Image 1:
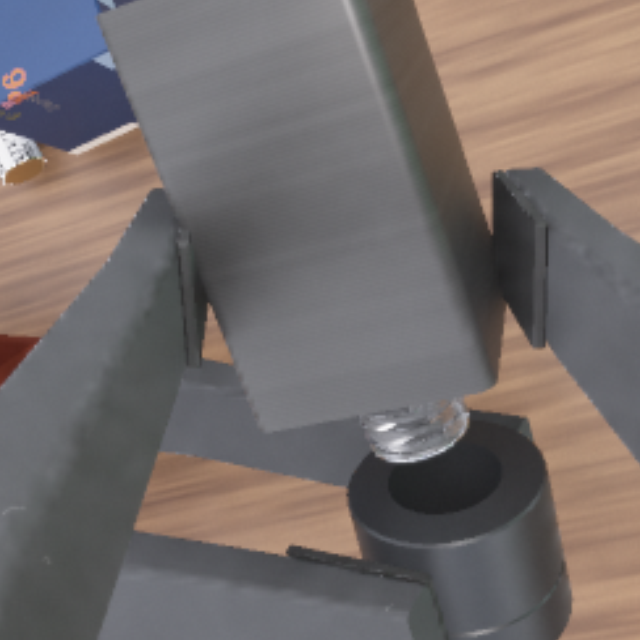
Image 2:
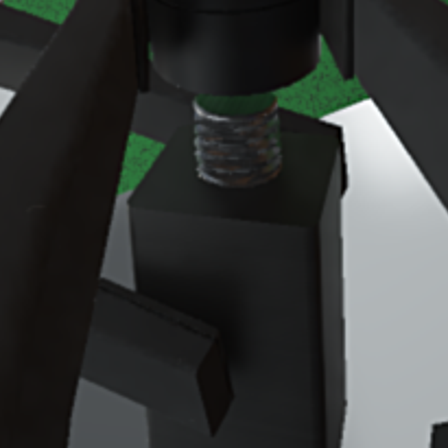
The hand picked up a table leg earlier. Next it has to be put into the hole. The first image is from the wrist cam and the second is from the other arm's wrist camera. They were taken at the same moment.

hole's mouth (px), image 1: [444, 476]
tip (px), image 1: [420, 433]
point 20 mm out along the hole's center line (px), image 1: [417, 360]
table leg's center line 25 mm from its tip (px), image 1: [367, 284]
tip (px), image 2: [235, 98]
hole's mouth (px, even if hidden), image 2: [235, 55]
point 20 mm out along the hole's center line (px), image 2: [240, 150]
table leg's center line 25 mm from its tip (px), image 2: [242, 222]
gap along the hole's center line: 7.7 mm
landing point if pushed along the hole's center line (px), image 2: [233, 60]
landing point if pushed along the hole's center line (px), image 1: [431, 476]

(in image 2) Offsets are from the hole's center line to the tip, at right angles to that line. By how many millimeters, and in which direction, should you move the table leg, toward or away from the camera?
2.0 mm away from the camera

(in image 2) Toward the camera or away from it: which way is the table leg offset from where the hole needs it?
Toward

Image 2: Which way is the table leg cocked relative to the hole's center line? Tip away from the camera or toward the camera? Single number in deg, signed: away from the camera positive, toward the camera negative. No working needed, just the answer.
7

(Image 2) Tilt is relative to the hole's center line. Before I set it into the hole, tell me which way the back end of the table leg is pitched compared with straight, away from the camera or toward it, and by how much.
Toward the camera by 7°

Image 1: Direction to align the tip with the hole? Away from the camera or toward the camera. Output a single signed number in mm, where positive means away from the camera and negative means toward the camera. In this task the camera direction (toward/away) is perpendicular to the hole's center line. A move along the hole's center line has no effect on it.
-0.5
